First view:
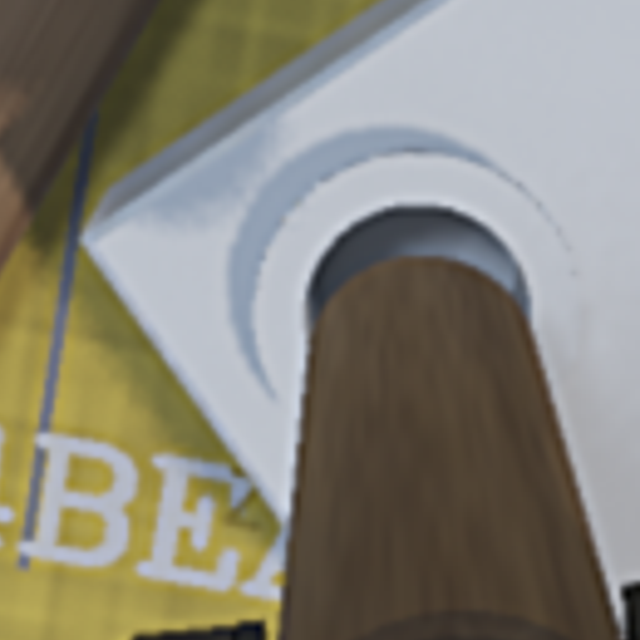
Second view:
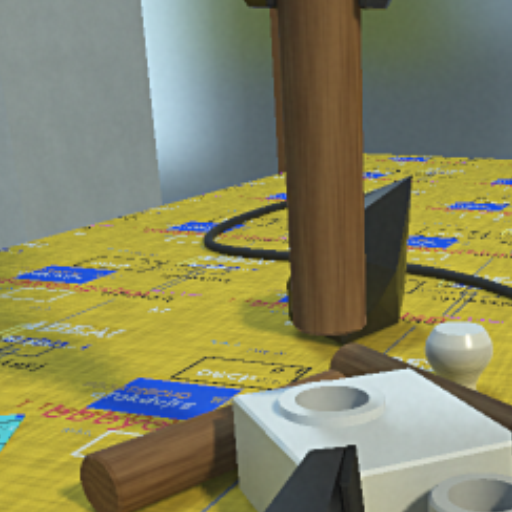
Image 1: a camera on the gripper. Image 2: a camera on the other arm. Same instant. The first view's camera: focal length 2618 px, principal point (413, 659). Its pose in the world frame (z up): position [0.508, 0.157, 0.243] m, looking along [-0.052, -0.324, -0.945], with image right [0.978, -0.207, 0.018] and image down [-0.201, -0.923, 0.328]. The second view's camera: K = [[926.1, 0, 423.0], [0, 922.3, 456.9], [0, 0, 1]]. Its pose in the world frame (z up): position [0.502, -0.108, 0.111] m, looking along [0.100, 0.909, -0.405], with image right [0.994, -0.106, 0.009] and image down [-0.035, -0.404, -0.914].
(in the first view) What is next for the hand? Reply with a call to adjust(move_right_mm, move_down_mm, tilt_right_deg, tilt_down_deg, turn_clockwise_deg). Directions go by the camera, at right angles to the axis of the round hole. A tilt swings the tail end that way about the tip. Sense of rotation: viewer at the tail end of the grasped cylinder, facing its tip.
adjust(0.0, -0.1, 0, 0, 0)
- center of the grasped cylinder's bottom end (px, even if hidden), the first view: (422, 369)
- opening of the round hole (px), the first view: (417, 318)
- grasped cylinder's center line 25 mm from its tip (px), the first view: (429, 451)
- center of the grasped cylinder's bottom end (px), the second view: (329, 326)
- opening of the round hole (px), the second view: (332, 398)
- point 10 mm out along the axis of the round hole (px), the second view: (331, 360)
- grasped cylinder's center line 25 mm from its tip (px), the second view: (326, 222)
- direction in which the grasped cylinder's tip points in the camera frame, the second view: [-0.01, 0.92, 0.40]
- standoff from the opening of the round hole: 19 mm
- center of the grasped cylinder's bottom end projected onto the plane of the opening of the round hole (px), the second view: (332, 398)
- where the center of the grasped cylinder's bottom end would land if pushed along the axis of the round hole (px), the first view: (417, 318)
